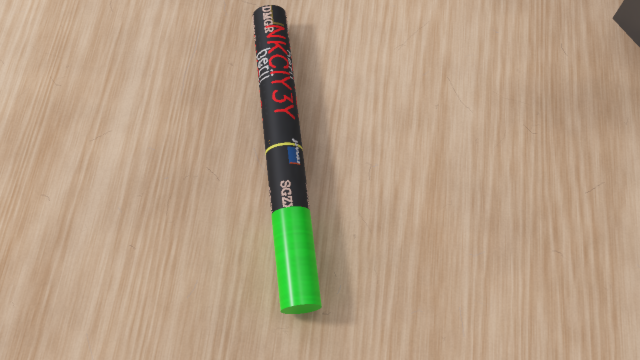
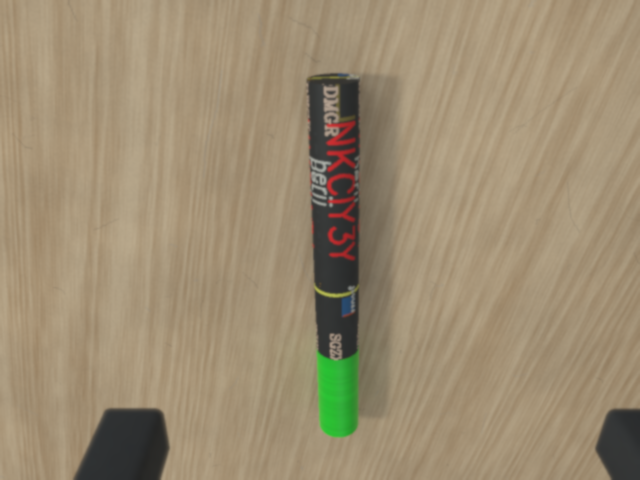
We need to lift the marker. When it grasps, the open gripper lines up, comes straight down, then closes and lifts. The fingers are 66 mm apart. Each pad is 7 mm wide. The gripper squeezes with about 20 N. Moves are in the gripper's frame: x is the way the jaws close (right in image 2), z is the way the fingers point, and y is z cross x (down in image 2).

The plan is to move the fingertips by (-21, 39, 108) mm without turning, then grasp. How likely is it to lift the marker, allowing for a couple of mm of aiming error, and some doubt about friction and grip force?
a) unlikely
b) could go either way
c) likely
c

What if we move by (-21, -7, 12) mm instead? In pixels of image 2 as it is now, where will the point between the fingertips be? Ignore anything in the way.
(253, 342)

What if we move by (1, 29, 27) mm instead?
(367, 428)

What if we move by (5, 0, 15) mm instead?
(402, 365)

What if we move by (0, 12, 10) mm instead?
(374, 433)
